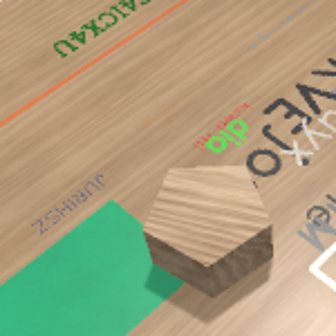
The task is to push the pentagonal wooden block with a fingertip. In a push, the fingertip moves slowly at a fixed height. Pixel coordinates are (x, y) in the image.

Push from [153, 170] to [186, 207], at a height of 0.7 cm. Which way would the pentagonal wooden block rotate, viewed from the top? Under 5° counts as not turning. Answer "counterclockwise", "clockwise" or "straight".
straight
